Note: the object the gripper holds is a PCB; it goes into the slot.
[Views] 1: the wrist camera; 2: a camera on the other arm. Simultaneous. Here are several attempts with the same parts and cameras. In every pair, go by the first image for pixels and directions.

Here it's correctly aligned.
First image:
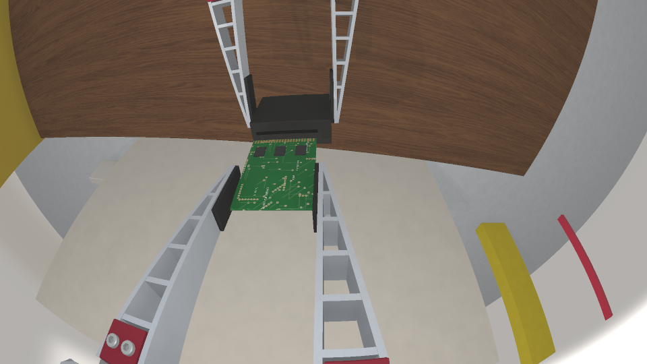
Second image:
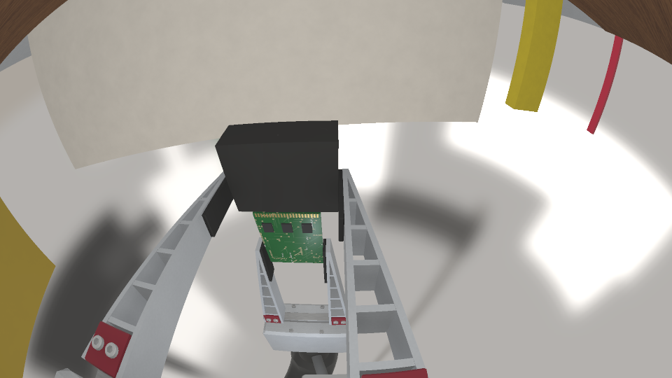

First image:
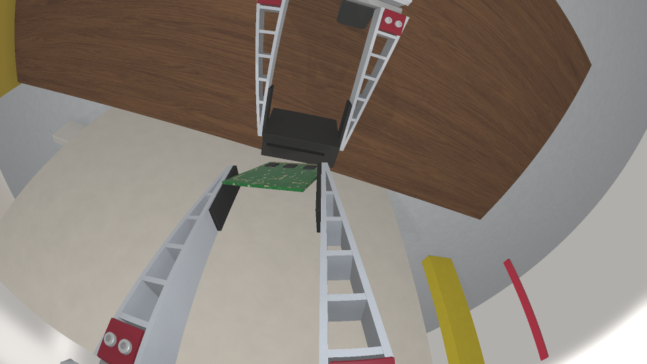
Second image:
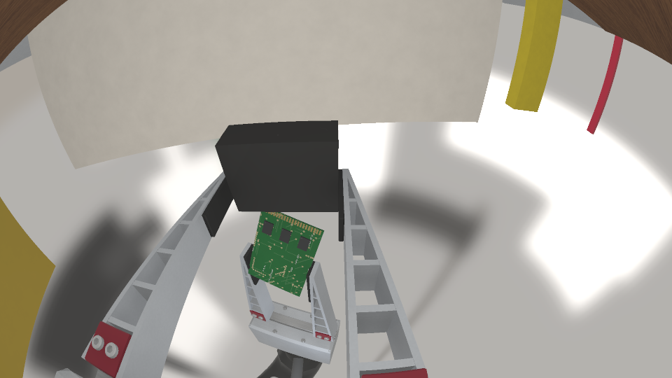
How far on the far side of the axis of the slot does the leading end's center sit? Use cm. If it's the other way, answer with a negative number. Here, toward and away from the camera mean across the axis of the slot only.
0.1
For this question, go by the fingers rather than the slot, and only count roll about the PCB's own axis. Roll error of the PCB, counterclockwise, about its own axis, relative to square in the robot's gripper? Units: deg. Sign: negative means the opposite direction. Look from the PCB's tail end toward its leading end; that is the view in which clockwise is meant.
-3
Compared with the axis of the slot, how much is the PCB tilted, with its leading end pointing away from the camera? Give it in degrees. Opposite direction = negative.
25
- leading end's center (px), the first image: [298, 164]
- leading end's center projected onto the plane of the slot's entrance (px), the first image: [300, 151]
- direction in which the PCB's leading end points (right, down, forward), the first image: [0.21, -0.24, 0.95]
